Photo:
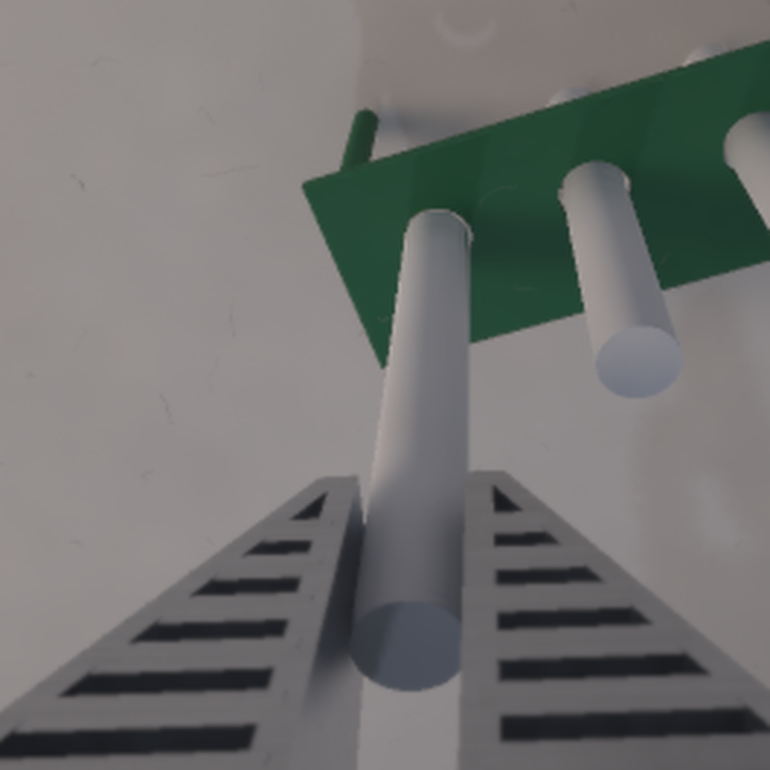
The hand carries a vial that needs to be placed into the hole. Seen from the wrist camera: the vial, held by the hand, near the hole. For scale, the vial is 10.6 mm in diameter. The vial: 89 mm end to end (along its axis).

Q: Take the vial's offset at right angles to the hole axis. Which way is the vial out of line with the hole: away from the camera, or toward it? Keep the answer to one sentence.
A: It is out of line toward the camera.
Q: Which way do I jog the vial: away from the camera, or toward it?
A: away
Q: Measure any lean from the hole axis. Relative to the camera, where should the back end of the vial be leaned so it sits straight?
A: Away from the camera
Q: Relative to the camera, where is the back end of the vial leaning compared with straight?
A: Toward the camera
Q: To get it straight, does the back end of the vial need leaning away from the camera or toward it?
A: Away from the camera
